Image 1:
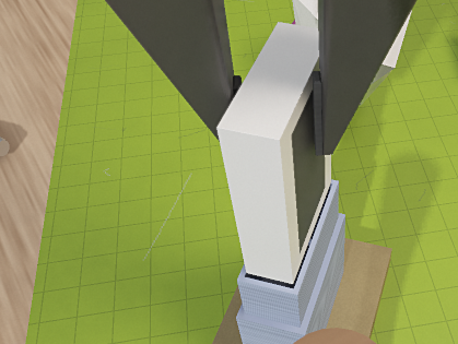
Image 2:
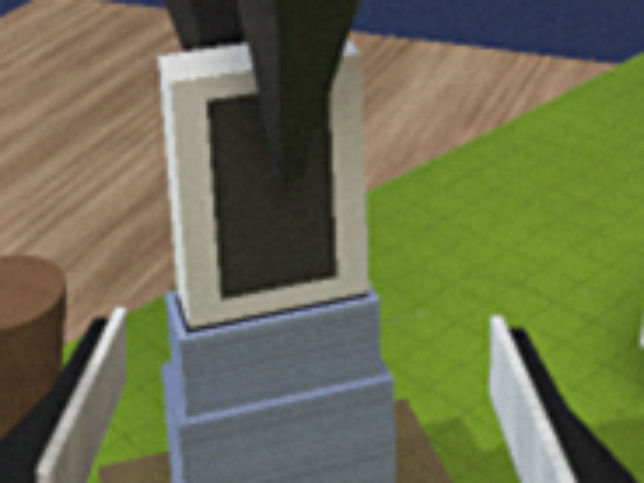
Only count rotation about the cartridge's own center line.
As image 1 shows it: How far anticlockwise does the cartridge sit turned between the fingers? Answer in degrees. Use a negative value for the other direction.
-21
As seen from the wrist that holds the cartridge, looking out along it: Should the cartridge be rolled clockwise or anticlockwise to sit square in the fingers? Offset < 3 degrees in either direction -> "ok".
anticlockwise
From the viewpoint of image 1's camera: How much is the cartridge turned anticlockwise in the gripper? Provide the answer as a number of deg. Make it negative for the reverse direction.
-21
